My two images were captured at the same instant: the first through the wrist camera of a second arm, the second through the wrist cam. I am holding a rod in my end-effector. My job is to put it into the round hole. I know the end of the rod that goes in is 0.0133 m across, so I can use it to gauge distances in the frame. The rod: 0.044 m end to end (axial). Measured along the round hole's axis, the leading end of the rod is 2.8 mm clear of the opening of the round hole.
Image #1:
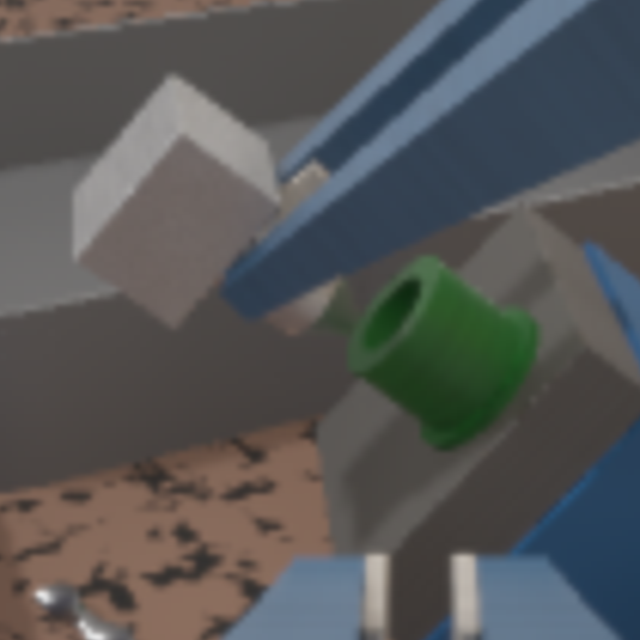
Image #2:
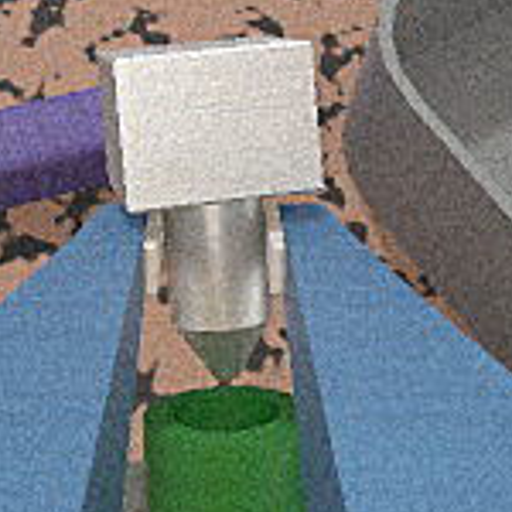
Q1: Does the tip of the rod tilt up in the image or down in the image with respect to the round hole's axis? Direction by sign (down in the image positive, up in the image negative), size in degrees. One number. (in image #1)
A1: -1.2
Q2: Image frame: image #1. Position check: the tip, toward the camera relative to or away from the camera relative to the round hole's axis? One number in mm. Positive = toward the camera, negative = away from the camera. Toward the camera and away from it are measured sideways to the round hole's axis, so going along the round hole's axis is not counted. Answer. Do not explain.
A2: -2.8
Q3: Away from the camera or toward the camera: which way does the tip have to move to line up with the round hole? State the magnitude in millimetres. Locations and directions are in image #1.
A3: 2.8 mm toward
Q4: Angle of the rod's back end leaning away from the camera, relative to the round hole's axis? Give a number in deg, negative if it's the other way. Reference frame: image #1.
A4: -2.5
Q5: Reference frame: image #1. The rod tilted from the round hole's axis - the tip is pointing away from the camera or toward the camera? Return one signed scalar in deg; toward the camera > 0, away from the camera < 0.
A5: -2.5
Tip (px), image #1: x=353, y=326
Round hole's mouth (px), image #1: x=391, y=313
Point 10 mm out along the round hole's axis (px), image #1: x=341, y=275
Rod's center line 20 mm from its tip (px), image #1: x=250, y=254
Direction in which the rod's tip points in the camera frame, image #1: [0.75, 0.54, 0.39]
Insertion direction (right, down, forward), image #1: [0.75, 0.57, 0.35]
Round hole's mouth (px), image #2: x=226, y=412
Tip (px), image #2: x=227, y=376
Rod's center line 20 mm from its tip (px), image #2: x=213, y=226
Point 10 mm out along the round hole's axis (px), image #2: x=223, y=334
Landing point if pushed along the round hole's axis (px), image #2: x=228, y=397
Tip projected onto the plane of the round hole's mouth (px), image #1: x=366, y=336
